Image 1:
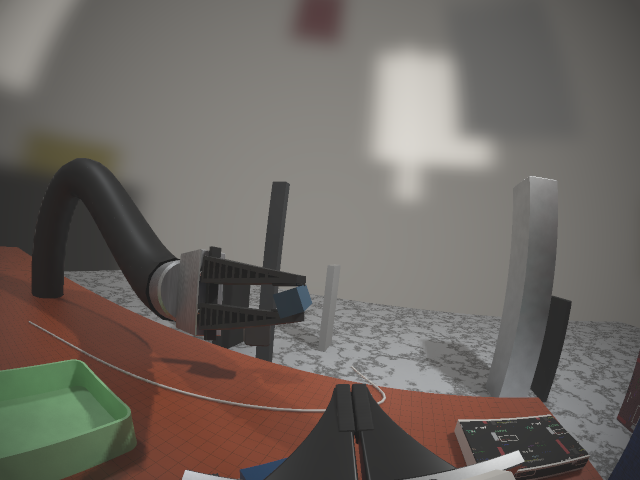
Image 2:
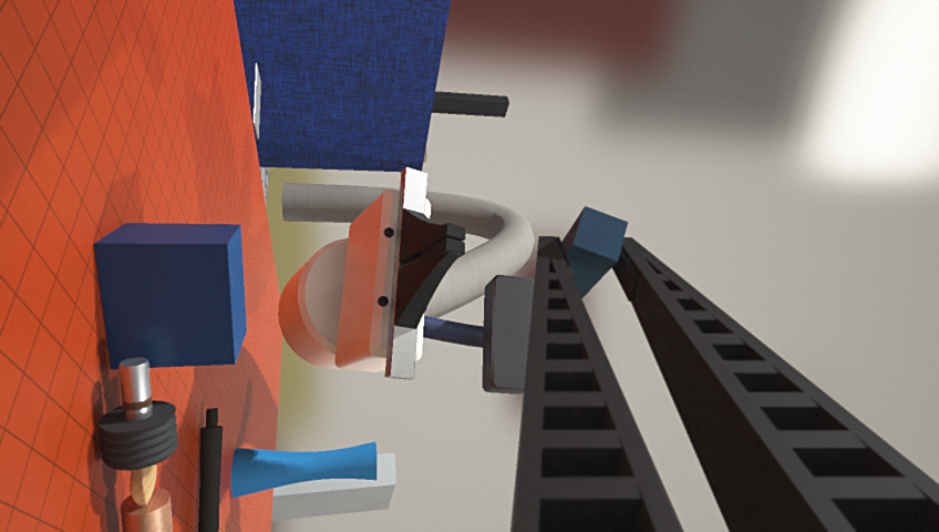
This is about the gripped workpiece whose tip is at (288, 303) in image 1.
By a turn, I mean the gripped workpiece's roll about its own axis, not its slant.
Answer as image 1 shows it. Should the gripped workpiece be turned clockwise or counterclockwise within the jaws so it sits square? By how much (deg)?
clockwise, 20°
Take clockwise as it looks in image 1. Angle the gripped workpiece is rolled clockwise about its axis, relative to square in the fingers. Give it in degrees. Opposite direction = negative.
-20
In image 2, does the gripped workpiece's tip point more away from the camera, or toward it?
away
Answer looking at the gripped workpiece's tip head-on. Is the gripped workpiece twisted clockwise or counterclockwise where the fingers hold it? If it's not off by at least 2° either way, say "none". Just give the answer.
counterclockwise
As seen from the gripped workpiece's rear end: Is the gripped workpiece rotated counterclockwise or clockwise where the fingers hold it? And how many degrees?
clockwise, 20°
